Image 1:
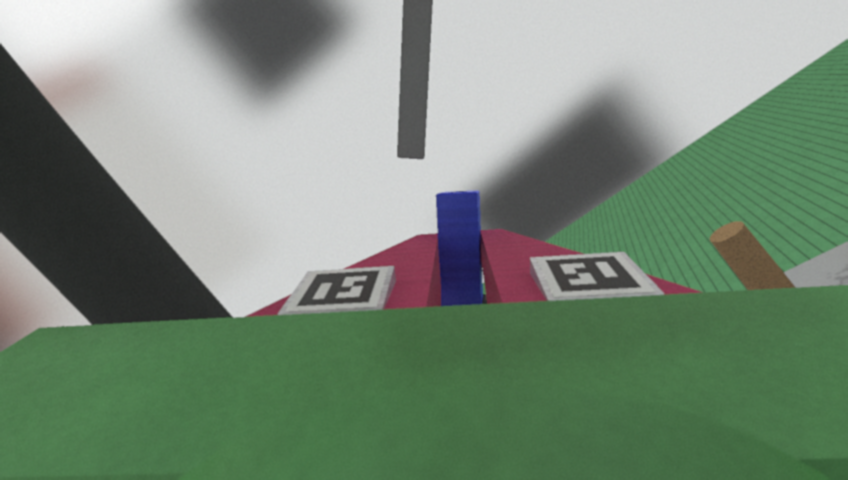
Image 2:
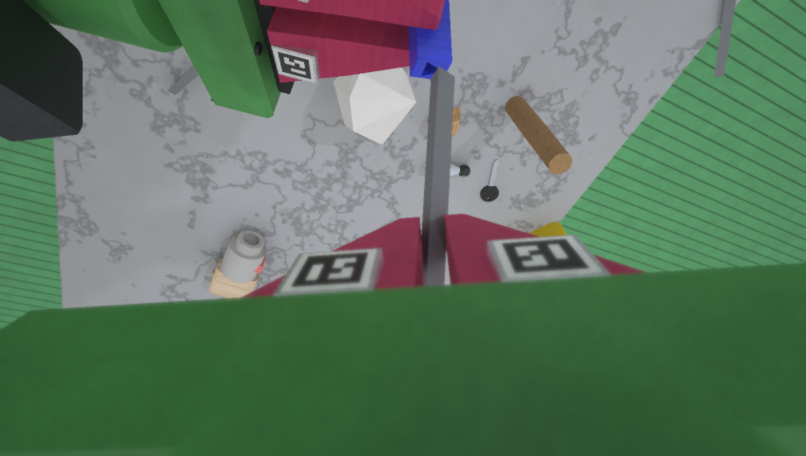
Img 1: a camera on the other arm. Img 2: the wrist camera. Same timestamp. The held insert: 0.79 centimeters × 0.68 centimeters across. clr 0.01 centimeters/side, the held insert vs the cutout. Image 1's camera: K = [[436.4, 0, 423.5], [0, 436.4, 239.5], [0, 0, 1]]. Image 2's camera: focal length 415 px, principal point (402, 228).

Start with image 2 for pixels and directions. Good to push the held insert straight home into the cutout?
Not yet. Swing the held insert's back end 5 deg right and 5 deg to the near side, pivoting on its tip. Shift the held insert 3.6 mm left and 12.0 mm to the far side. Then push it straight in.
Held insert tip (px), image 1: (412, 158)
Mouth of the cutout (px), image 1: (458, 191)
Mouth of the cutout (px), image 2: (430, 70)
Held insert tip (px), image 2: (441, 72)
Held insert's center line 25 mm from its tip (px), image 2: (437, 147)
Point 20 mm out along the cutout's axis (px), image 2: (432, 121)
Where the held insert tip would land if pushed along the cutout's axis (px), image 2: (440, 46)
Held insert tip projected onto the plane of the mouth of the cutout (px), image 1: (414, 193)
